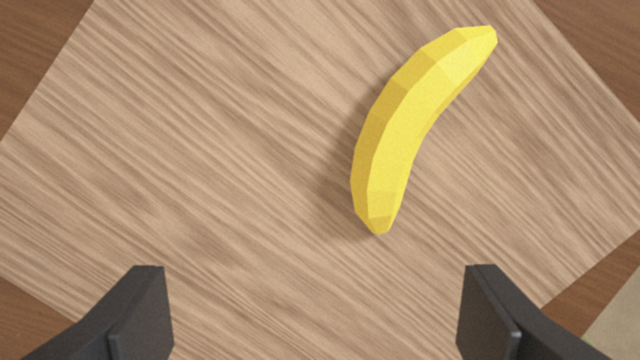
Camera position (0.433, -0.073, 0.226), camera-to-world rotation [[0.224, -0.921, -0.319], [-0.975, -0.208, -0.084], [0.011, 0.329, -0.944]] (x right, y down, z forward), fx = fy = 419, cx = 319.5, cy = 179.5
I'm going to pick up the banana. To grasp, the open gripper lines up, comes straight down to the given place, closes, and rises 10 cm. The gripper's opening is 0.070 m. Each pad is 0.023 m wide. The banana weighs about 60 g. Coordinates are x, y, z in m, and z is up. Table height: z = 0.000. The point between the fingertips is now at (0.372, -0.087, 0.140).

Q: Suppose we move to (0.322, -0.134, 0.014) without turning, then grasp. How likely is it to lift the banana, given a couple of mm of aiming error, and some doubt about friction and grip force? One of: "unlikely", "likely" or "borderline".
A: unlikely
